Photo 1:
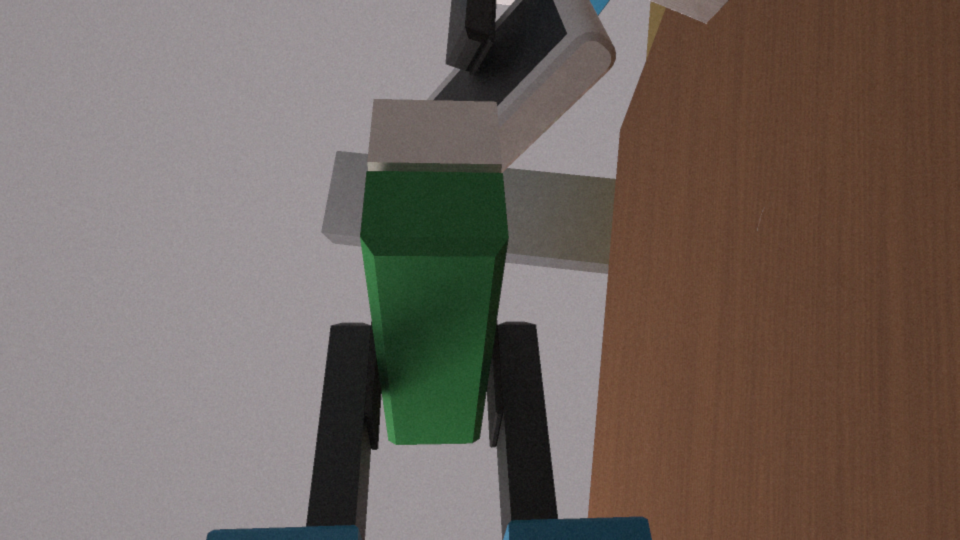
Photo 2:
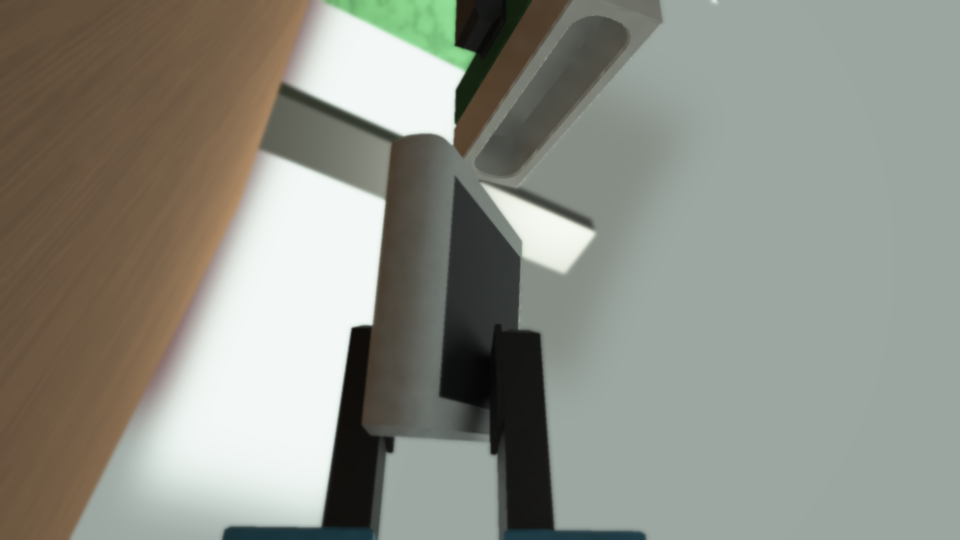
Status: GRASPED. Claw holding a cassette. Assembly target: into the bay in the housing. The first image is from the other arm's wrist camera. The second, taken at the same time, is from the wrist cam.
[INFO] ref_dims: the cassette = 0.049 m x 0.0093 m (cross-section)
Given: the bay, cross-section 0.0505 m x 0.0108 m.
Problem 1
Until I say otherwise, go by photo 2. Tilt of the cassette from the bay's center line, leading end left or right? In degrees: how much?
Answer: Right, 3 deg

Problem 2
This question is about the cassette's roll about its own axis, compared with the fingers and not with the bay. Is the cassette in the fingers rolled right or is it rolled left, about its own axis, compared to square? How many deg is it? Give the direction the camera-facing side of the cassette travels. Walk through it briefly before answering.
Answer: Across its leading end, its midline runs from [449, 198] to [488, 196]
Square in the fingers, that would run from [448, 195] to [488, 198]
So it's rolled about 20° left
Final answer: Left, 20 deg

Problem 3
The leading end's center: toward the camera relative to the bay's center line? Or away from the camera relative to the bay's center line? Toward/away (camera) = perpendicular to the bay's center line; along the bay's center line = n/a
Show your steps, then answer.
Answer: Photo 2: leading end at [468, 197], bay at [540, 111]
Photo 1: leading end at [513, 136], bay at [435, 234]
Let g be the gap along the axis, d the offset away from photo 2's camera, and s the offset to the right in photo 2
s ≈ -13.2 mm
In photo 2 it looks 13.6 mm out along the axis: 0.78 g + 0.62 d + 0.04 s = 13.6
In photo 1 it looks 19.0 mm out along the axis: 0.76 g - 0.59 d + 0.27 s = 19.0
Solving: g = 24.0 mm, d = -7.4 mm
Final answer: Toward

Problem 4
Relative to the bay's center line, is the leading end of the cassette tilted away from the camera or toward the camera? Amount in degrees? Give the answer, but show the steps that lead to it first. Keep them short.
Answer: If it were straight, the cassette would be seen about 59° from end-on
It's seen about 68° from end-on
Its tail end leans 68 - 59 = 9° away from the camera, so its leading end points toward the camera
Final answer: Toward, 9 deg

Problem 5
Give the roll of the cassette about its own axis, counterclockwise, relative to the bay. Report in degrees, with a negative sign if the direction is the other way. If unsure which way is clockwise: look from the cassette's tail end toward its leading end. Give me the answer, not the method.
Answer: 39

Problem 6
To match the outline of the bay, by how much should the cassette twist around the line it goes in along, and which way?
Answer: Clockwise, 39°.

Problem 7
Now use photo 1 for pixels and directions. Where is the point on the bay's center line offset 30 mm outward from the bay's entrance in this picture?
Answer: [435, 120]

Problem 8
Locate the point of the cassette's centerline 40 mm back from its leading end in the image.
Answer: [495, 48]

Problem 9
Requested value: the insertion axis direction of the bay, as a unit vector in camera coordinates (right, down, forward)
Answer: [0.05, 0.79, -0.62]

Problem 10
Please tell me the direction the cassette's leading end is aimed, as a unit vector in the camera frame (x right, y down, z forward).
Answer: [0.08, 0.67, -0.73]

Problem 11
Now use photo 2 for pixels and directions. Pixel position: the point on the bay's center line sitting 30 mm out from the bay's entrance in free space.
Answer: [544, 247]

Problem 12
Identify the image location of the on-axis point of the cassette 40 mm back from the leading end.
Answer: [452, 439]

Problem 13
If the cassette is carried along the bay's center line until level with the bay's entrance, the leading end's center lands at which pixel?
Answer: [471, 86]

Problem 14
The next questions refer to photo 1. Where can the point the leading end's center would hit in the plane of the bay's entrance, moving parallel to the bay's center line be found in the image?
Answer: [524, 230]

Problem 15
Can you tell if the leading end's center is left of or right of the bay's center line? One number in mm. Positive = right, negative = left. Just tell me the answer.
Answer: 15.2

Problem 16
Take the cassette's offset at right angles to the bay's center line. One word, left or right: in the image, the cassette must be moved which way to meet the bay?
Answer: left
